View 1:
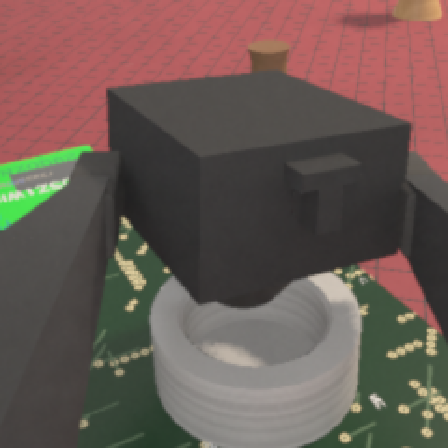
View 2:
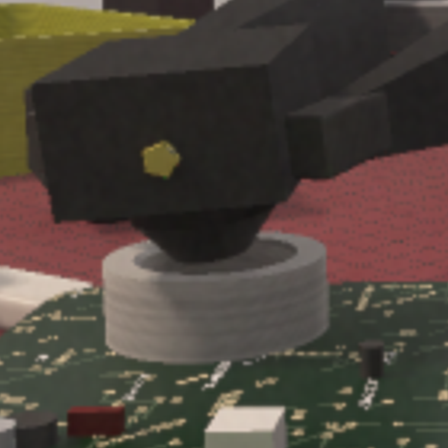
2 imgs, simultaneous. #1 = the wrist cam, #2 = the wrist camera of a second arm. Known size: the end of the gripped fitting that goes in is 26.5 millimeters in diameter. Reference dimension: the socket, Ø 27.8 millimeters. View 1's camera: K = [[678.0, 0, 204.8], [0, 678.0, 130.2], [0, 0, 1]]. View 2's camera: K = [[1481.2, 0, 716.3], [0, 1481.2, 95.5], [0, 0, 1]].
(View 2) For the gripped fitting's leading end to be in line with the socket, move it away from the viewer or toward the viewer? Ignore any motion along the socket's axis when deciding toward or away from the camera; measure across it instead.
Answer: Away
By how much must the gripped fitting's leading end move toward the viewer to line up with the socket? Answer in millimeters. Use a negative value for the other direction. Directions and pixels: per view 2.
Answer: -4.7
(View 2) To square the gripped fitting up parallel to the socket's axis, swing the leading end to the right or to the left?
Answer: Left
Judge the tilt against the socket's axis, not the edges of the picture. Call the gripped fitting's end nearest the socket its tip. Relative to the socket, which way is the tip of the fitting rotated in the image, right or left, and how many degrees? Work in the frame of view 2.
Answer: Right, 6 degrees
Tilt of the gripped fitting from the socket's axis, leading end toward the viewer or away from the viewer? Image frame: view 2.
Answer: Away
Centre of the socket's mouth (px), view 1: (254, 310)
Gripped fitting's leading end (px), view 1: (241, 289)
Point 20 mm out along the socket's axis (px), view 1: (253, 221)
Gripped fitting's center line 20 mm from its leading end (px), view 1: (243, 195)
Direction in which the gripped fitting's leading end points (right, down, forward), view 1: [-0.01, 0.95, 0.31]
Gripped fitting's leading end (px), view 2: (211, 251)
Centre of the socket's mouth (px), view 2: (217, 254)
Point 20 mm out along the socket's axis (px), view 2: (213, 150)
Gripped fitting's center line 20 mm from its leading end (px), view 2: (196, 147)
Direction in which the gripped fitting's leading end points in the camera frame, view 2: [0.07, 0.97, 0.22]
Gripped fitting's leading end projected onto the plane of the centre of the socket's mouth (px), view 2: (212, 261)
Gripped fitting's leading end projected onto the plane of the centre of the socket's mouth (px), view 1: (241, 296)
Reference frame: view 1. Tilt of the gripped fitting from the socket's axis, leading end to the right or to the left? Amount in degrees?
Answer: 3° left
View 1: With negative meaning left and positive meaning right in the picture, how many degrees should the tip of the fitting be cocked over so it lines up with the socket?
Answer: 3°
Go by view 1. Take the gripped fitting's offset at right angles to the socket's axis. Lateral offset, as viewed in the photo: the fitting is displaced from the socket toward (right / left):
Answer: Left
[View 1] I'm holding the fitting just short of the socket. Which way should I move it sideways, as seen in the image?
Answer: Right.
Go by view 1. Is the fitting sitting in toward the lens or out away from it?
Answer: out
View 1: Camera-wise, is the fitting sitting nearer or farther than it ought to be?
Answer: farther
